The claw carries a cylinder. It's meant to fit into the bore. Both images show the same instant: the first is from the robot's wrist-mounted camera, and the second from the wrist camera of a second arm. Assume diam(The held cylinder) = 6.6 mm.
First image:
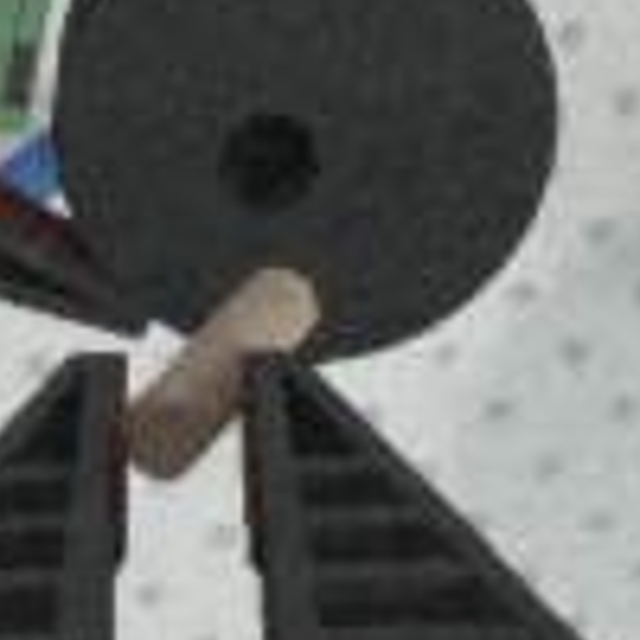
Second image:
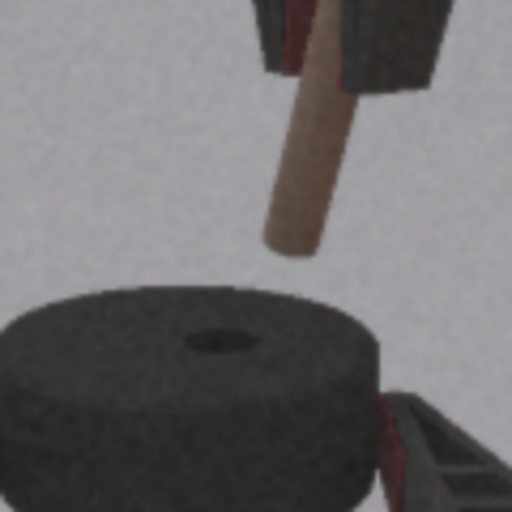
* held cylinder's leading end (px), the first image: (278,305)
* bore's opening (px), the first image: (269,162)
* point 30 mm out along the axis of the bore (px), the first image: (293,280)
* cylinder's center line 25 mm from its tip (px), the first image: (181,414)
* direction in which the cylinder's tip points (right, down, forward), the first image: [0.31, -0.33, 0.89]
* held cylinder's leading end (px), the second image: (290,242)
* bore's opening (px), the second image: (221,341)
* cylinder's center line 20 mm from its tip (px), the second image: (330,83)
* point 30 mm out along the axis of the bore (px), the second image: (221,69)
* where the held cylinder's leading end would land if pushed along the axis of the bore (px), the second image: (288,326)
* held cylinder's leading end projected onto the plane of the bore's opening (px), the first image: (271,265)
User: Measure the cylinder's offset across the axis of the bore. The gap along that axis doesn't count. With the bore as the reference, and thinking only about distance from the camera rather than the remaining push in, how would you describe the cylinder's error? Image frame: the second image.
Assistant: Further from the camera than the target
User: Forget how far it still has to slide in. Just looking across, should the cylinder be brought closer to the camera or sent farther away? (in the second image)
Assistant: closer
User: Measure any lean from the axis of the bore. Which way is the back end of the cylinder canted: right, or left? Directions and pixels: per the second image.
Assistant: It's canted right.
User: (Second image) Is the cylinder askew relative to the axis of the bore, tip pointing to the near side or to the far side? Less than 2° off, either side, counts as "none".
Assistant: far side
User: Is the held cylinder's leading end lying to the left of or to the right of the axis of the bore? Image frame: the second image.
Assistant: right
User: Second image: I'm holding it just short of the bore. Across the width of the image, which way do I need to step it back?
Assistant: To the left.
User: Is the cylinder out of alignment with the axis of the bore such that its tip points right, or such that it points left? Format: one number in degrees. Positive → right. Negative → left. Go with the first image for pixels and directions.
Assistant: +20
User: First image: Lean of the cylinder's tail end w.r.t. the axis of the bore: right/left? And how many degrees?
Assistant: left, 20°
